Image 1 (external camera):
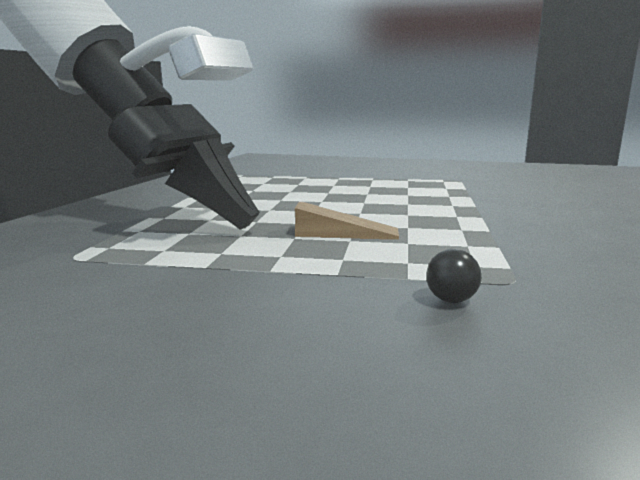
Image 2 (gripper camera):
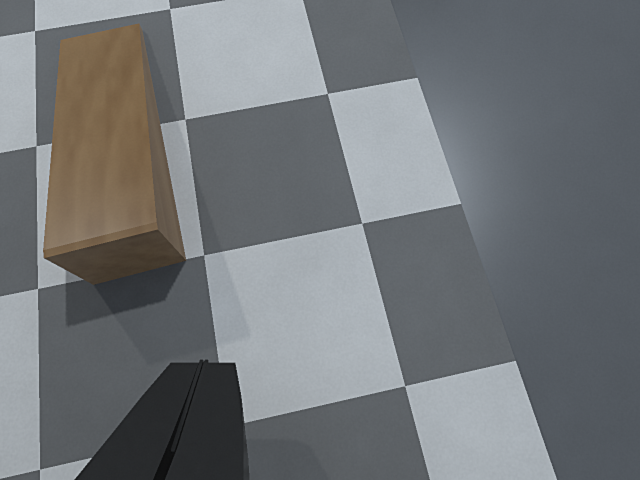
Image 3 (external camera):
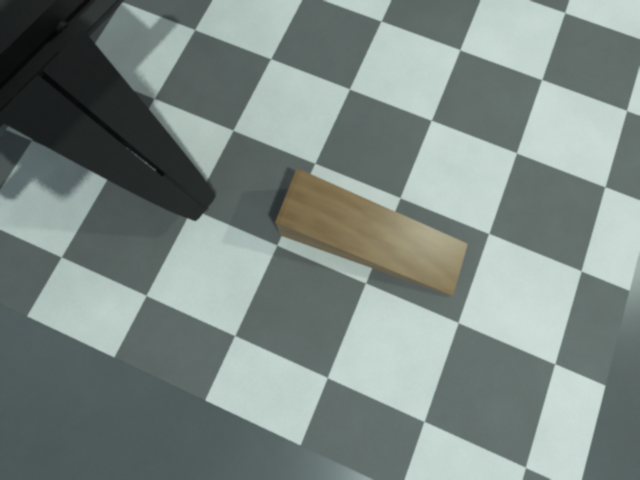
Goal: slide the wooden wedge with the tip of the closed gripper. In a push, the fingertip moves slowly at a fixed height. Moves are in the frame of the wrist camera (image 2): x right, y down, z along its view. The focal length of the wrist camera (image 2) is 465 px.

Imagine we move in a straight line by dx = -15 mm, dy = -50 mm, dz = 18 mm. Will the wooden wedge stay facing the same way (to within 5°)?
No

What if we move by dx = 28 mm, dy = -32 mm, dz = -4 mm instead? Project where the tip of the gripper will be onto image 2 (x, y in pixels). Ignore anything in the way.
(329, 252)

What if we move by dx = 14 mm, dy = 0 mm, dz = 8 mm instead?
(271, 377)
